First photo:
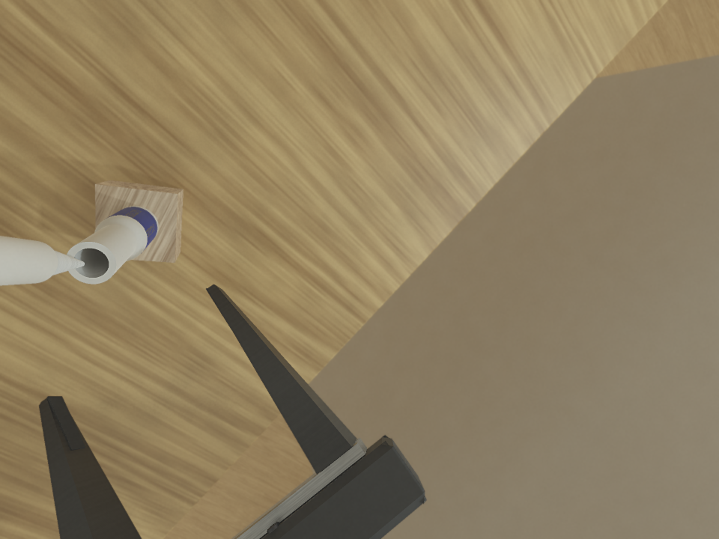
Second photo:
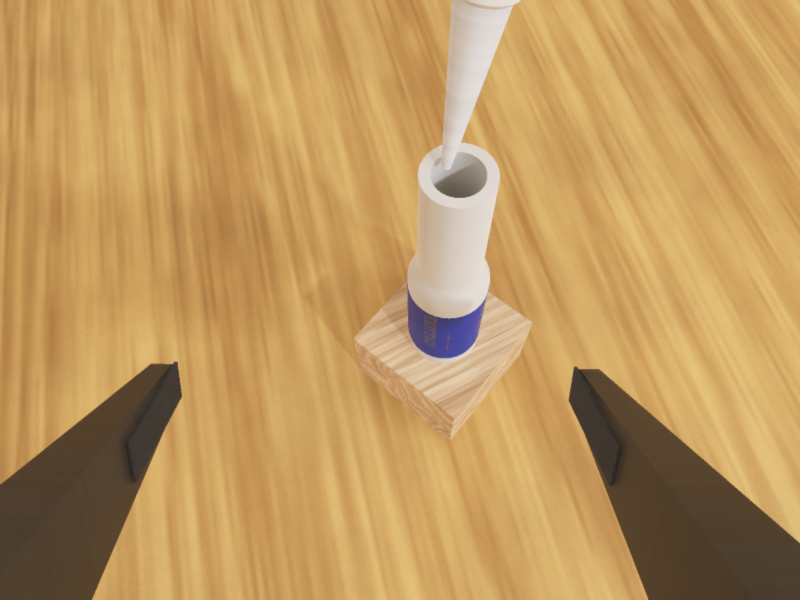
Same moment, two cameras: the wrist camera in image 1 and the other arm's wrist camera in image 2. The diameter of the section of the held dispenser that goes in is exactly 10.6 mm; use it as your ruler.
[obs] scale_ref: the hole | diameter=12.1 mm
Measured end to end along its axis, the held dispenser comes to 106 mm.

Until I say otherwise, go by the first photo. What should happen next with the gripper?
Swing the held dispenser's rear end 16° toward the bottom of the picture, pivoting on its tip. Shift the held dispenser 3.2 mm to the right. Then push it straight in.
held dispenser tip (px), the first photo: (81, 263)
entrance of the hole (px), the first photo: (91, 263)
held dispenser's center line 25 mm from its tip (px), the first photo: (51, 262)
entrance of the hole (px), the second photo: (458, 174)
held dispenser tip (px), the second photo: (445, 166)
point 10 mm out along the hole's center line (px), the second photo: (462, 142)
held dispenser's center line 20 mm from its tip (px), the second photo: (464, 80)
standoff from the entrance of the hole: 0.5 mm
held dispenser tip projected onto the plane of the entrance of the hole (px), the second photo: (445, 168)
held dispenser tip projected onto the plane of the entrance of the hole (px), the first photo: (81, 263)
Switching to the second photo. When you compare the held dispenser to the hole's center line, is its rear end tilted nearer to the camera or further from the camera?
further
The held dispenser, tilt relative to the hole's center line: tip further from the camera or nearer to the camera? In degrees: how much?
nearer, 15°
